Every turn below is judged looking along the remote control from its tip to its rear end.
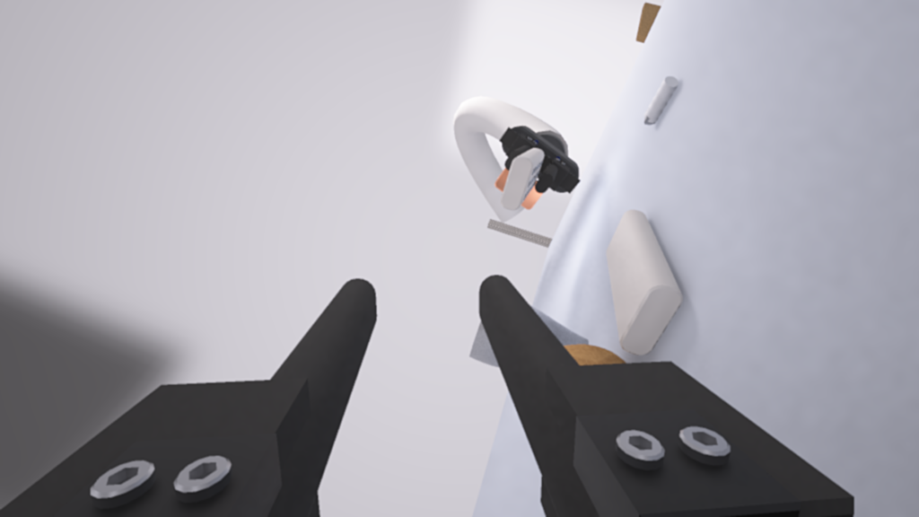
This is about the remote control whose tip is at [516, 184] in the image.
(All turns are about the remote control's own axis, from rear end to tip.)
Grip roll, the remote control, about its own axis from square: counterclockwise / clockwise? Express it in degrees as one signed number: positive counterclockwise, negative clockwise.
19.2
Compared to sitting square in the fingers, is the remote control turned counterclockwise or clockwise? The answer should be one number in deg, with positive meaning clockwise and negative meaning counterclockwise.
-19.2
